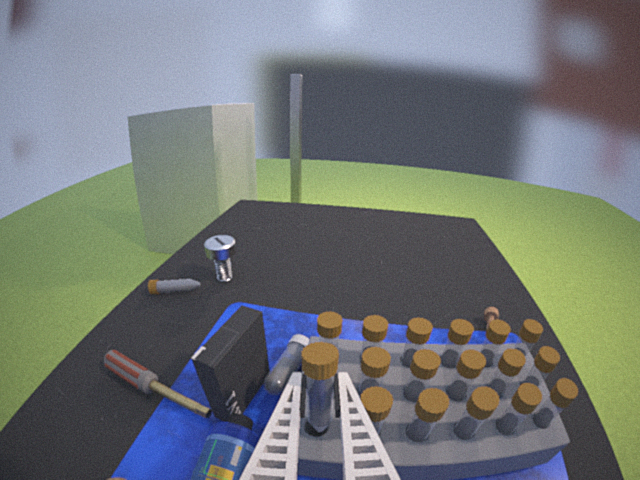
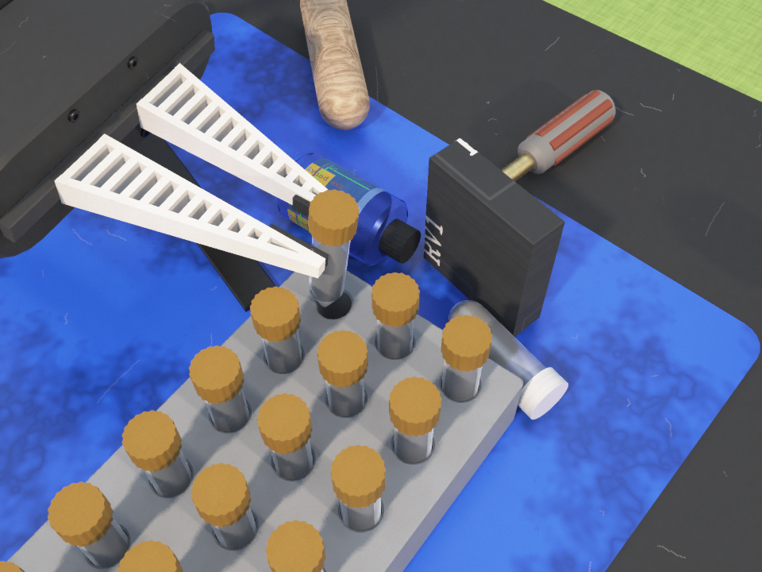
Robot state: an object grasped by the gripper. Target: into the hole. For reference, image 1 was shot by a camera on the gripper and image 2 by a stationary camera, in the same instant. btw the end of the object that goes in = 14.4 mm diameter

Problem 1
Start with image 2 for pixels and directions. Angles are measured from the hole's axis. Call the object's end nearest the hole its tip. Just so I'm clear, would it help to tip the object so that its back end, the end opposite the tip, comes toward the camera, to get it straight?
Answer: No

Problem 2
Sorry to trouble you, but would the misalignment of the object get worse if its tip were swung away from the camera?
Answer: Yes

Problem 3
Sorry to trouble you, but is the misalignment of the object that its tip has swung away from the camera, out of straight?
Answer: Yes

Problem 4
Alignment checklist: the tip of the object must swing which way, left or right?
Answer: right

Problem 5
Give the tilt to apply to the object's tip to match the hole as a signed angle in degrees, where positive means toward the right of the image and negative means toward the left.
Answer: +6°

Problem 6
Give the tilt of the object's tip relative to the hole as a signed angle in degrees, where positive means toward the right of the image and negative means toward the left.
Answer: -6°

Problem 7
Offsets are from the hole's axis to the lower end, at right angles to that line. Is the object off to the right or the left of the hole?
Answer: It's off to the left.
